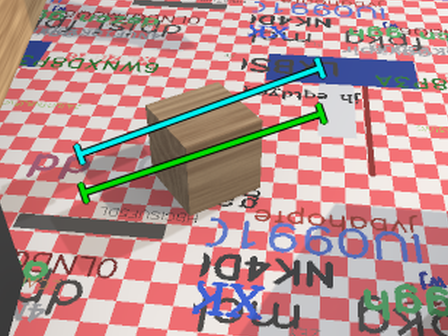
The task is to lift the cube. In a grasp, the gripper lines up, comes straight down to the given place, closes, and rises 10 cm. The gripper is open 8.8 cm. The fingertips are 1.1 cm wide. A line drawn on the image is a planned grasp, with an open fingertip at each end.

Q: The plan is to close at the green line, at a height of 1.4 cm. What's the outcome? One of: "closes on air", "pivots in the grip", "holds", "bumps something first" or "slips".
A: holds
